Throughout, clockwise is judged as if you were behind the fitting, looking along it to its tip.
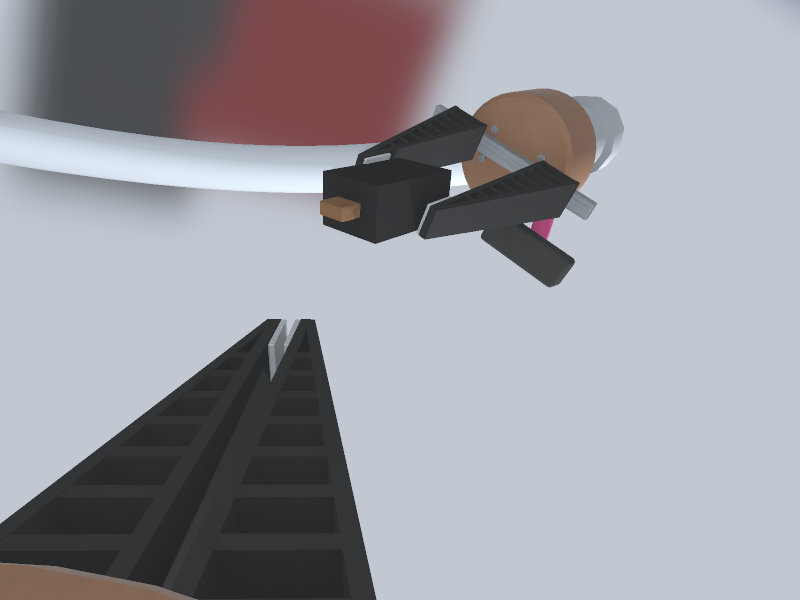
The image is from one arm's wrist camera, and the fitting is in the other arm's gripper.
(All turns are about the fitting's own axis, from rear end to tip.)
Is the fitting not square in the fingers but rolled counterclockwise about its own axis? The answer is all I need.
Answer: No
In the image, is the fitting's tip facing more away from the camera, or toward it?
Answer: Toward
